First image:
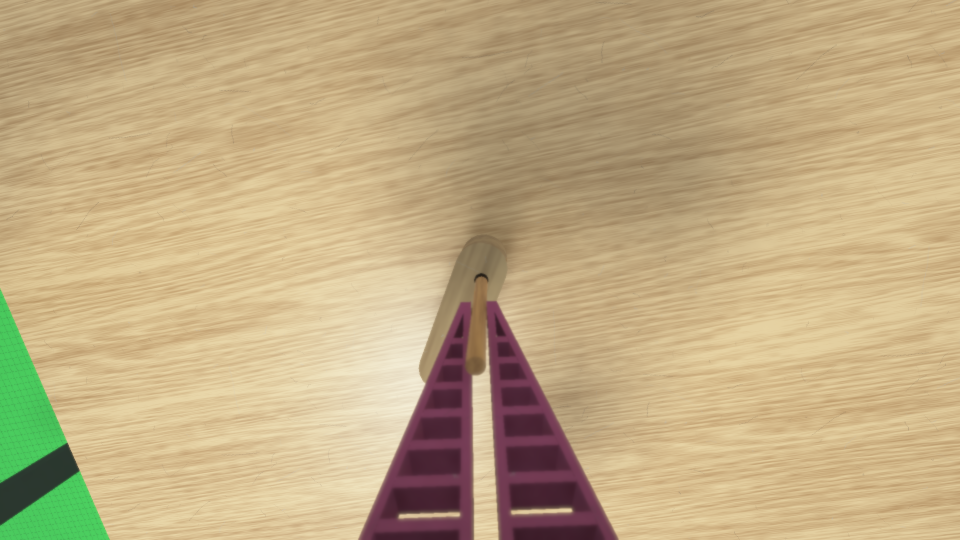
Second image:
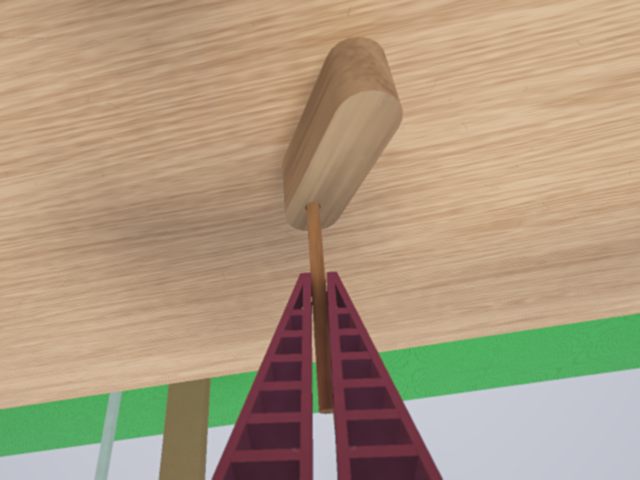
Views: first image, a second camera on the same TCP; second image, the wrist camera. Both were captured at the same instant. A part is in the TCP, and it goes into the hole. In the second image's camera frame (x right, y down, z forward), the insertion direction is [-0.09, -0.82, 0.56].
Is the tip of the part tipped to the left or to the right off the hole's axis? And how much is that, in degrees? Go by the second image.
right, 1°
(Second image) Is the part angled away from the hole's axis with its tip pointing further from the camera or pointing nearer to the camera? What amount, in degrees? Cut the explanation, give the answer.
further, 2°
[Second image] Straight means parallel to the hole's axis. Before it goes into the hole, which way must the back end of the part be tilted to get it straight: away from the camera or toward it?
The back end must be tilted 2° away from the camera.
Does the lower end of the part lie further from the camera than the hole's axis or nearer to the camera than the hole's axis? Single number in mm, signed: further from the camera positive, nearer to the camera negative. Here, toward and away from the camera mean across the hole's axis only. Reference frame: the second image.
-0.9
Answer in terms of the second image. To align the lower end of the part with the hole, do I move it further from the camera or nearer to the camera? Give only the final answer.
further
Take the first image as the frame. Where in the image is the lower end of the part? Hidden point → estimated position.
(481, 282)
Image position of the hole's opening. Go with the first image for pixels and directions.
(481, 280)
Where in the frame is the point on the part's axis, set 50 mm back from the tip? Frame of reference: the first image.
(477, 332)
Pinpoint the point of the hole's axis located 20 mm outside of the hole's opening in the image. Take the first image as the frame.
(478, 293)
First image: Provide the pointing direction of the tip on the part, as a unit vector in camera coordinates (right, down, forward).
[0.02, -0.24, 0.97]
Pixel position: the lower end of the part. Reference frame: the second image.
(312, 206)
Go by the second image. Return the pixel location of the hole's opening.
(312, 207)
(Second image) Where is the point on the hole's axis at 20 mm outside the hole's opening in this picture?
(317, 254)
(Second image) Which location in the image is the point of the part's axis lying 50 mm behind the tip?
(322, 339)
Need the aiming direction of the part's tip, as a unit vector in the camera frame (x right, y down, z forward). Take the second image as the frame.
[-0.06, -0.80, 0.59]
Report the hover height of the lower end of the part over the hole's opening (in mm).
0.3 mm
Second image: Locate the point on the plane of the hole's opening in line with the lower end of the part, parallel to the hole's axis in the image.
(312, 205)
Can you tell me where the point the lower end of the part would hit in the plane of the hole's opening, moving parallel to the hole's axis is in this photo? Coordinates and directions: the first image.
(481, 282)
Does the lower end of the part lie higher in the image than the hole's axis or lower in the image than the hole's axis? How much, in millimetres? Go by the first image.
lower, 0.9 mm
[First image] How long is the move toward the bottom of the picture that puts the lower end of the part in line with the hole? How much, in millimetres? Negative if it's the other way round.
-0.9
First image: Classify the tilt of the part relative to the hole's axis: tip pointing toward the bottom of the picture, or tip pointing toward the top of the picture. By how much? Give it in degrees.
up, 2°
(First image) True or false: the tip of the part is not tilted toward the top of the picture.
False
